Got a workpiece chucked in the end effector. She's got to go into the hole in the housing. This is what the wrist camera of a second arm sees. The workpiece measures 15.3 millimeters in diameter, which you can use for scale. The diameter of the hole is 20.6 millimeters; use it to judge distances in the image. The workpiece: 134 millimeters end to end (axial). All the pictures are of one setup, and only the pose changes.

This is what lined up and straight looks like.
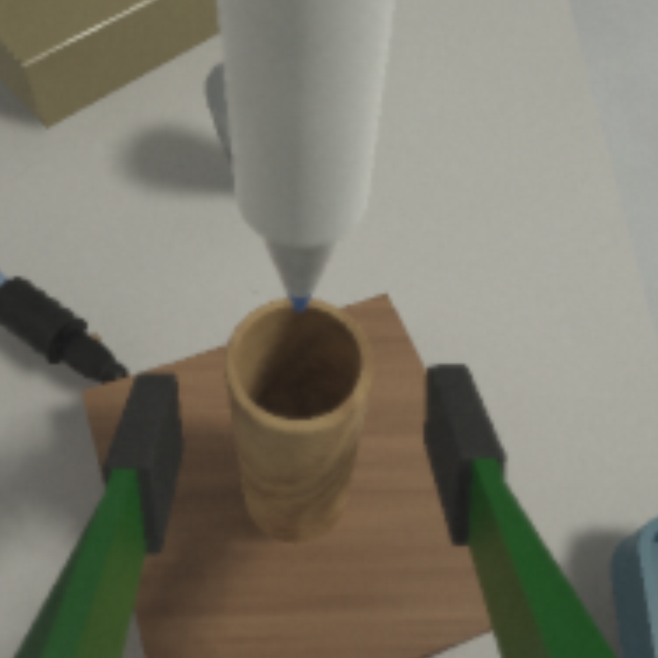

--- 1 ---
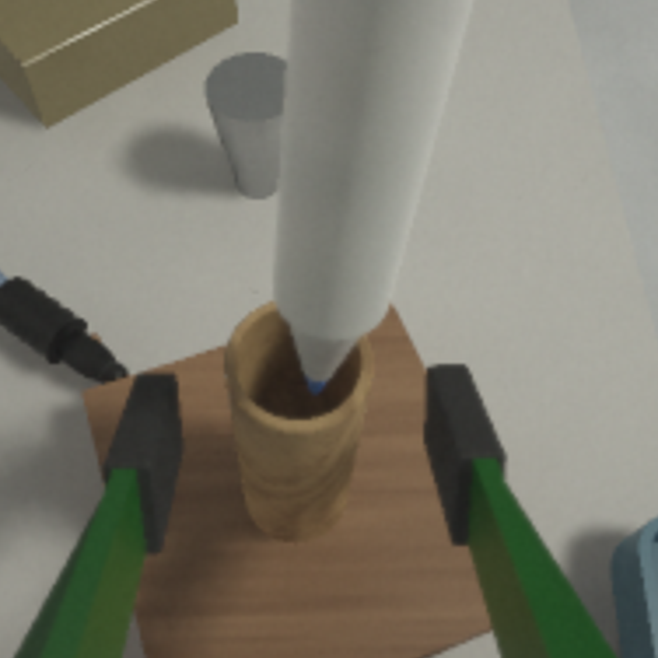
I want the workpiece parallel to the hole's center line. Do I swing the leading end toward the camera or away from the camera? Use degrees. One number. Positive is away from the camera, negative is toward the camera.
4.6
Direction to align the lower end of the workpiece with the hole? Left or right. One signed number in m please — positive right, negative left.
-0.0028
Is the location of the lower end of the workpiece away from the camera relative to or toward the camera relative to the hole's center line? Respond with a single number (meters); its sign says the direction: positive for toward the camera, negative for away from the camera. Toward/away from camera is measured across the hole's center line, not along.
0.0061
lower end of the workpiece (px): [314, 389]
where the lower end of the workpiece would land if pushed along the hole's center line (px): [314, 396]
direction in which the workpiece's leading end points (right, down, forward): [-0.06, 0.61, 0.79]

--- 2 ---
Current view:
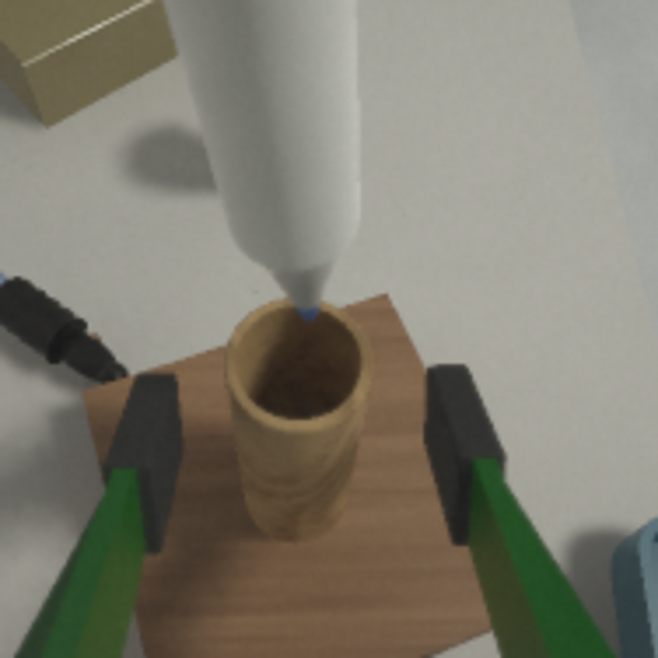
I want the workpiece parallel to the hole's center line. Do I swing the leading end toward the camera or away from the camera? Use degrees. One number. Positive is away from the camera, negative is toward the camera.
-3.0
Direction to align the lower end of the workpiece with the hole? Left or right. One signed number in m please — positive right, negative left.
-0.0015
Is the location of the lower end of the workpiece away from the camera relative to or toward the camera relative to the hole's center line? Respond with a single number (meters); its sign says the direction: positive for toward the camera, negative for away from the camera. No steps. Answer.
0.0008
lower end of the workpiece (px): [309, 316]
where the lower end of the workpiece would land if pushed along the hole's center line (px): [307, 365]
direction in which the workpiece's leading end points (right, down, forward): [0.08, 0.50, 0.86]

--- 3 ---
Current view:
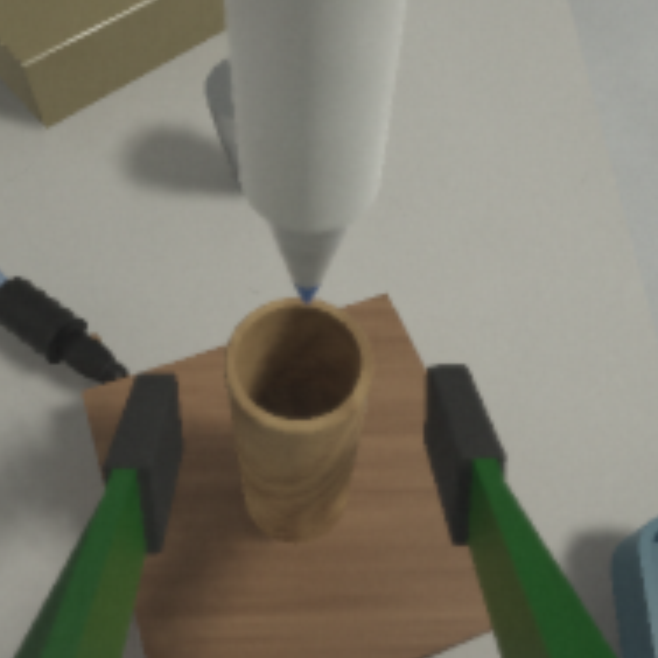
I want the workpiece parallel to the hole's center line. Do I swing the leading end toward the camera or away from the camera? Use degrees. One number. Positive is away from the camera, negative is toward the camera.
-0.1
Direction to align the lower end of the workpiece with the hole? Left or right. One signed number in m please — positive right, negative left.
-0.0010
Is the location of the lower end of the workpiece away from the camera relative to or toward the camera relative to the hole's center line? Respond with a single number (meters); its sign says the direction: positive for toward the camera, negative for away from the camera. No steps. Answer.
0.0014
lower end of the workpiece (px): [306, 298]
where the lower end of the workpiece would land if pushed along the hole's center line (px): [304, 368]
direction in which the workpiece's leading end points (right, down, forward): [0.00, 0.54, 0.84]

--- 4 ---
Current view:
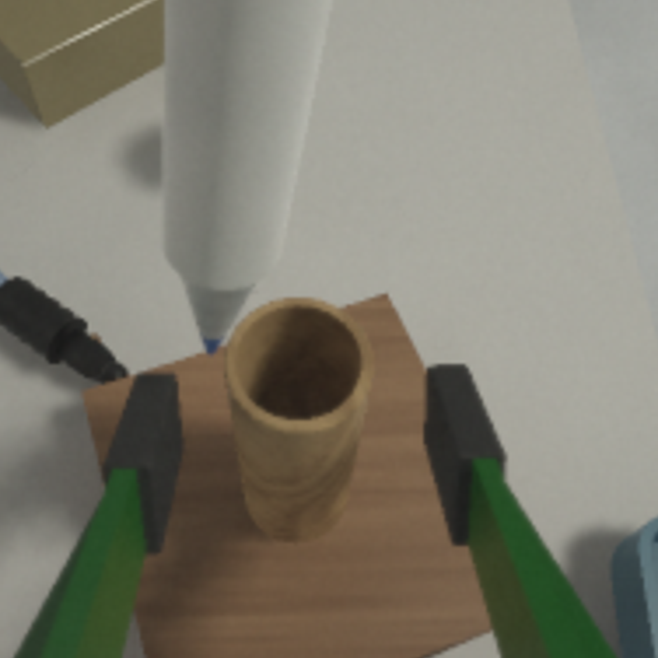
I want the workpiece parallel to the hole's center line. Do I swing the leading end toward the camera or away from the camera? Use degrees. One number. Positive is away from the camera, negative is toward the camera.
3.9
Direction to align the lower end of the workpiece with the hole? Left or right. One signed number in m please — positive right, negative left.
0.0137
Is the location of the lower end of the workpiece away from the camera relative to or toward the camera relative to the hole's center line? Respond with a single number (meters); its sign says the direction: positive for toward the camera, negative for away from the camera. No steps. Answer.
0.0000
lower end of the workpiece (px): [210, 350]
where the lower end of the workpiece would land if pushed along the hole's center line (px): [214, 368]
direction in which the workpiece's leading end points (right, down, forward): [-0.14, 0.61, 0.78]

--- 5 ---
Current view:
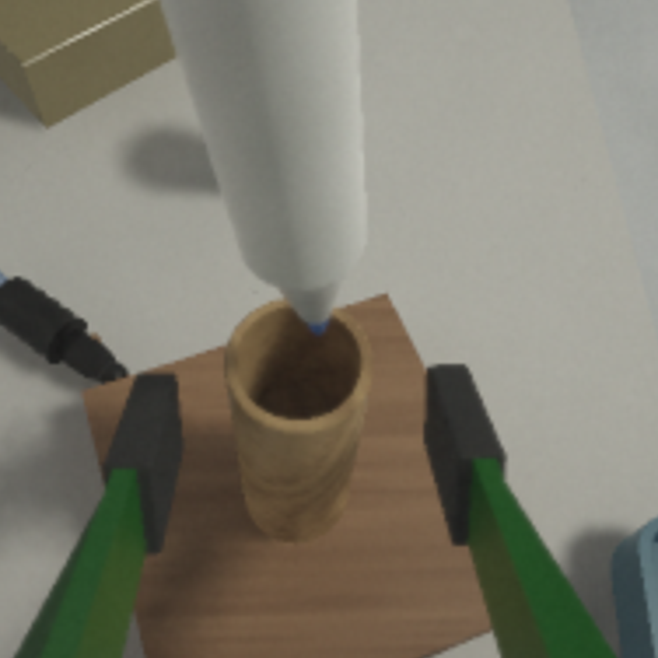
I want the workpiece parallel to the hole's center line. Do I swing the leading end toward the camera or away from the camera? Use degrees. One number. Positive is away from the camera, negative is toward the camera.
-3.3
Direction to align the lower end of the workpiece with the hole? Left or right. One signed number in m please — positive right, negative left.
-0.0030
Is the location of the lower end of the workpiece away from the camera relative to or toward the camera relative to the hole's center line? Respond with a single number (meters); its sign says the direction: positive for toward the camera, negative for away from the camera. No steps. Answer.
0.0013
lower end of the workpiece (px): [319, 329]
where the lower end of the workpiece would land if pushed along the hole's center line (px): [316, 368]
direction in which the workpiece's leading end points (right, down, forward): [0.10, 0.50, 0.86]

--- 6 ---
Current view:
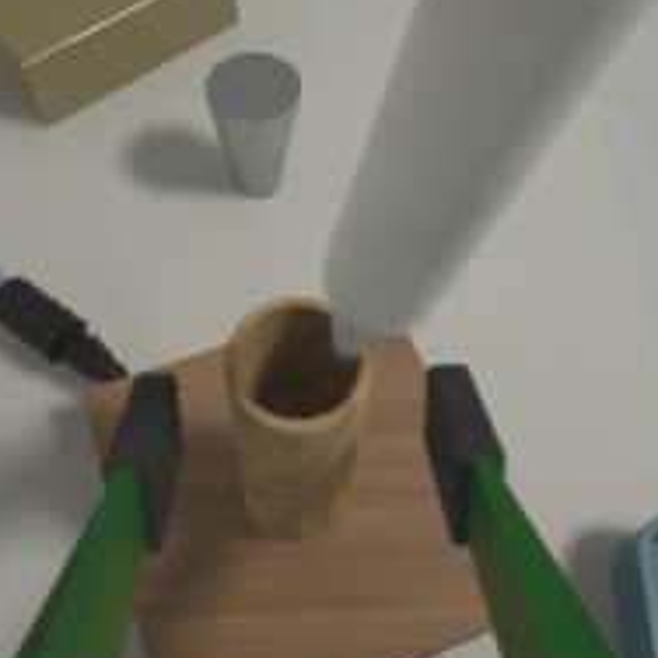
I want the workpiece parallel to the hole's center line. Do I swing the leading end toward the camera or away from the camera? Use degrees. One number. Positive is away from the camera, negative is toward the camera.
-4.2
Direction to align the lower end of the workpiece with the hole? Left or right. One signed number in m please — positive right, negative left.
-0.0065
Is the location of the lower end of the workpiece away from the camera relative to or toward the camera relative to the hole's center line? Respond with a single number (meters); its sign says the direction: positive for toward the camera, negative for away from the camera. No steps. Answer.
0.0033
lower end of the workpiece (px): [340, 357]
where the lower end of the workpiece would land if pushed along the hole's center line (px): [337, 382]
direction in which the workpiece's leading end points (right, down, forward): [-0.14, 0.47, 0.87]

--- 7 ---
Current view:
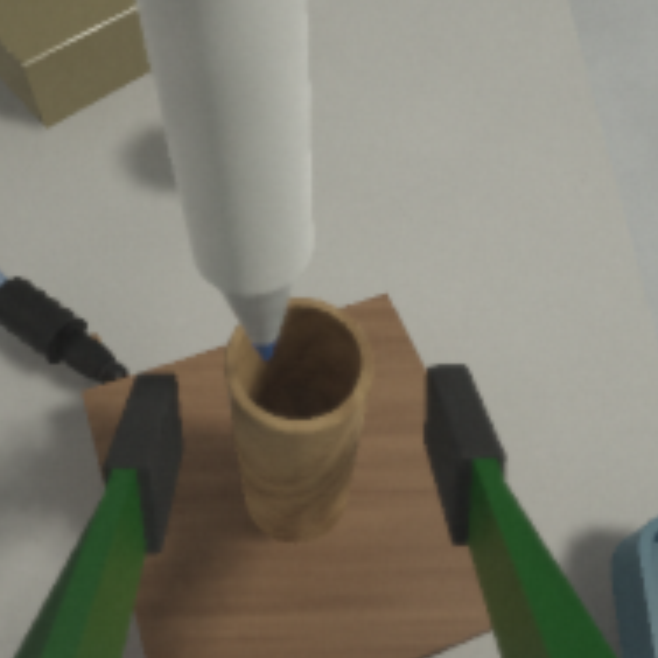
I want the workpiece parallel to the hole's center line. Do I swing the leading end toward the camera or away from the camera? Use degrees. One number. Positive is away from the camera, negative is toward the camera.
4.8
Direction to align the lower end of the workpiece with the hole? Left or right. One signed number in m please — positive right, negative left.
0.0052
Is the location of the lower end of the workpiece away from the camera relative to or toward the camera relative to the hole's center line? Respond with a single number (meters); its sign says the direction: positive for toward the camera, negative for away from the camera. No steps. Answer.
0.0026
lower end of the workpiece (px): [265, 355]
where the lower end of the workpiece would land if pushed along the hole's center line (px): [266, 375]
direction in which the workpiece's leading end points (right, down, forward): [0.04, 0.61, 0.79]
